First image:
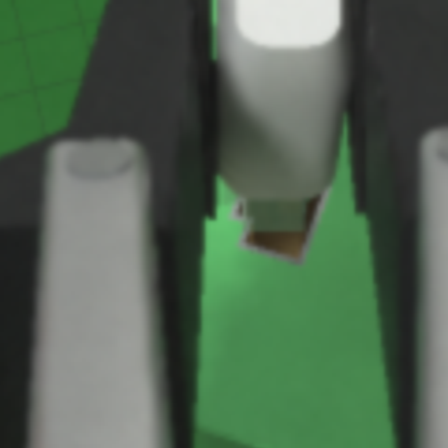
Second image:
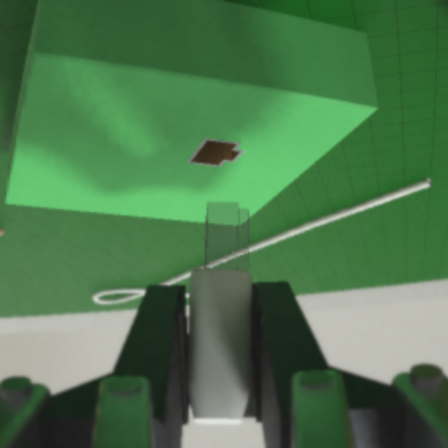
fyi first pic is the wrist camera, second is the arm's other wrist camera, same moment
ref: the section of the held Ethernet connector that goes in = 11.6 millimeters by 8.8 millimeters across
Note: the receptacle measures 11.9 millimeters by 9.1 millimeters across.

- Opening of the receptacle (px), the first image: (287, 209)
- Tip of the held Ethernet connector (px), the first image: (271, 184)
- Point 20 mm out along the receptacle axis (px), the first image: (284, 132)
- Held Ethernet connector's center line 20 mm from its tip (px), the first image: (277, 104)
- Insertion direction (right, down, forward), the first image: [0.03, 0.60, 0.80]
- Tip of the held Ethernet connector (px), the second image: (222, 212)
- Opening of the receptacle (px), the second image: (213, 153)
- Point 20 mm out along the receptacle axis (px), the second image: (215, 237)
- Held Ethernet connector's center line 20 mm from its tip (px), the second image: (220, 303)
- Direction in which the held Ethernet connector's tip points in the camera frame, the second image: [0.02, -0.92, 0.39]
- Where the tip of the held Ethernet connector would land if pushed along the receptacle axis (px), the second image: (220, 144)
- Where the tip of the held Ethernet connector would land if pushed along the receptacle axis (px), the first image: (274, 241)
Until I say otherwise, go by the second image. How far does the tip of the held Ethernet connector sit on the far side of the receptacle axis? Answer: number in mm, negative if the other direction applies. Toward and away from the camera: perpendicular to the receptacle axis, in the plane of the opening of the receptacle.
-4.3
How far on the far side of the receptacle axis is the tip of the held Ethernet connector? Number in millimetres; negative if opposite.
-4.3
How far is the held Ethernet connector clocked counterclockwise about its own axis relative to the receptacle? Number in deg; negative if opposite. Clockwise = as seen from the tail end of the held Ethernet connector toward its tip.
20.5
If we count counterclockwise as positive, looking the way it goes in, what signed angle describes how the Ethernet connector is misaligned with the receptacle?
20.5°
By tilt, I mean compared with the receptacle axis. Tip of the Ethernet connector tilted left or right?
Right
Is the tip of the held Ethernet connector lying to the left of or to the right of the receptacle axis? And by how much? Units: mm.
1.7 mm right
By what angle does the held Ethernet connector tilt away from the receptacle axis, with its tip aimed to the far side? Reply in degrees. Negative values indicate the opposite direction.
2.4
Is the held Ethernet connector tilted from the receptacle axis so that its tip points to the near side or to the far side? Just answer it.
Far side
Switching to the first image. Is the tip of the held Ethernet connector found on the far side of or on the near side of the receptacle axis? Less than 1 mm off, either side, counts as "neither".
Near side
